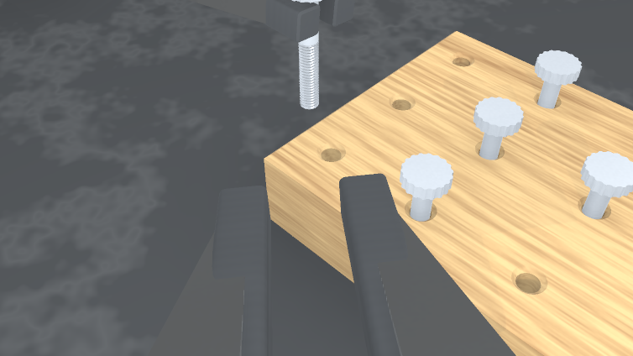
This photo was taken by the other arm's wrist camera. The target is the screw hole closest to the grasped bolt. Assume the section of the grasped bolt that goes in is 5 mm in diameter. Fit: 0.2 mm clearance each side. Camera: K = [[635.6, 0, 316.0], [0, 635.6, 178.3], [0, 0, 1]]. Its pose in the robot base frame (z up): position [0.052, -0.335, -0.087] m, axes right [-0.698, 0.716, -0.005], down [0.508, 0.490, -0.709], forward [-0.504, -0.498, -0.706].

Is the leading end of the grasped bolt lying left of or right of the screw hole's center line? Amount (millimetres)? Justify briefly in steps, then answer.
Leading end at [309, 103], screw hole at [331, 151]
Gap along the axis ≈ 11.8 mm
Pushed straight in, it lands at [310, 138]
Its miss has a component of 21.2 px left
Scale that way ≈ 3.7 px/mm
Offset = 21.2 / 3.7 = 5.7 mm
=> Left, 5.7 mm
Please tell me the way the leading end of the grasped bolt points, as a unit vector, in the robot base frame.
[0.00, 0.00, -1.00]
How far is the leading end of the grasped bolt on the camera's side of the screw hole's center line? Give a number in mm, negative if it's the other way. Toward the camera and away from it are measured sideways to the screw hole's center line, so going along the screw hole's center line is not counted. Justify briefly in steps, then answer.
Leading end at [309, 103], screw hole at [331, 151]
Gap along the axis ≈ 11.8 mm
Pushed straight in, it lands at [310, 138]
Its miss has a component of 13.9 px farther from the camera
Scale that way ≈ 2.47 px/mm
Offset = 13.9 / 2.47 = 5.6 mm
=> -5.6
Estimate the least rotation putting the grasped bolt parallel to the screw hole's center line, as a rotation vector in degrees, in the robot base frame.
[0, 0, 0]
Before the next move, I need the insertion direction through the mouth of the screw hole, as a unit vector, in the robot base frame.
[0.00, 0.00, -1.00]
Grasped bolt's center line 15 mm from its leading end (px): [308, 55]
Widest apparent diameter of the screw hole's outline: 20 px
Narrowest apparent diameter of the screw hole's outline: 14 px
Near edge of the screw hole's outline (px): [331, 158]
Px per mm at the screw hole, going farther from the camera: 2.5
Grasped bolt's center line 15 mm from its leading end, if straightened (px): [308, 55]
